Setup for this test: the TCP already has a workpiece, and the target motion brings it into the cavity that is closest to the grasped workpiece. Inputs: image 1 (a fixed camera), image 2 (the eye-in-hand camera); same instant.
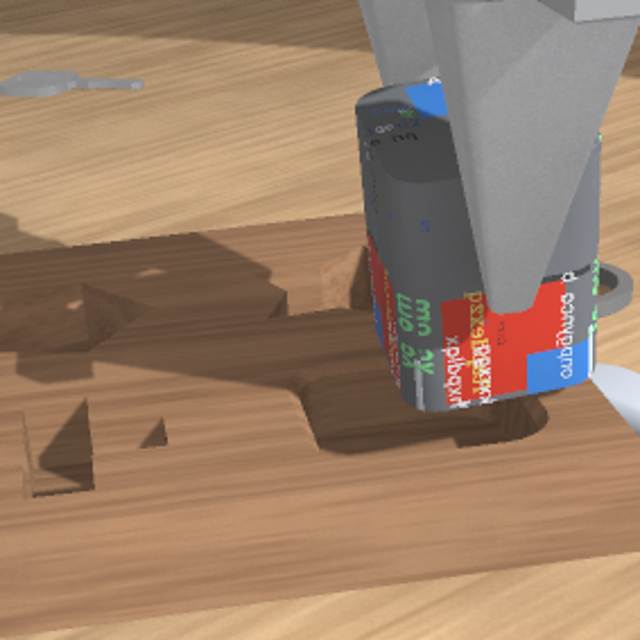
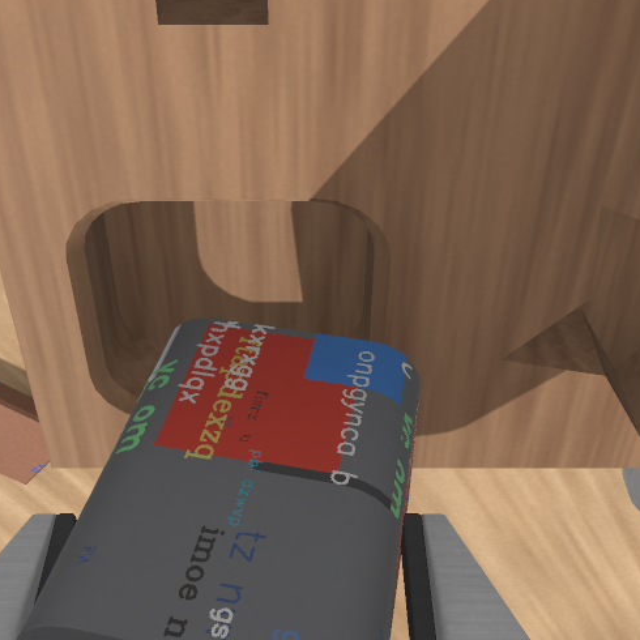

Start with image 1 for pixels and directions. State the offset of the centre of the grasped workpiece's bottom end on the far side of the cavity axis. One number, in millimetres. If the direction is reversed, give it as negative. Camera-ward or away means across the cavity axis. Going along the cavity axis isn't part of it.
12
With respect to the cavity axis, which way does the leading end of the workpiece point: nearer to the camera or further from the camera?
further
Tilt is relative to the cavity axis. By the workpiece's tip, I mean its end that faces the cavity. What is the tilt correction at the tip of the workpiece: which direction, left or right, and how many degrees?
Left, 2°
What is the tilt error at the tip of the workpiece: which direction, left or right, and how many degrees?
Right, 2°
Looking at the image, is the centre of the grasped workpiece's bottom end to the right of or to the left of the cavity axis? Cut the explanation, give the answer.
right
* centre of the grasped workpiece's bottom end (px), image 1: [481, 344]
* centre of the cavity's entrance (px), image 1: [413, 399]
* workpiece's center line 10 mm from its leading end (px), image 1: [480, 299]
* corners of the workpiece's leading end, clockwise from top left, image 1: [368, 311], [546, 276], [605, 379], [410, 419]
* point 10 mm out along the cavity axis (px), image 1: [412, 348]
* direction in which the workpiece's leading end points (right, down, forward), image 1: [0.13, 0.74, 0.66]
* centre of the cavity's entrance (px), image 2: [232, 321]
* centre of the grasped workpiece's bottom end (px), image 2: [291, 423]
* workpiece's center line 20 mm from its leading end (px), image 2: [257, 540]
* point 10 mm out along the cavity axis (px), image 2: [227, 375]
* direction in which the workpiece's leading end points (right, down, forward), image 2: [0.21, -0.50, 0.84]
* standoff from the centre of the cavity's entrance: 6 mm
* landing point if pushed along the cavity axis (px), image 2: [291, 393]
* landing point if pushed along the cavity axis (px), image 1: [481, 371]
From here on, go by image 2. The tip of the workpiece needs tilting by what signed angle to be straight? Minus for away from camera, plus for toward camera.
+4°
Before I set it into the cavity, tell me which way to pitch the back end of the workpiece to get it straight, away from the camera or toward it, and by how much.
Away from the camera by 4°
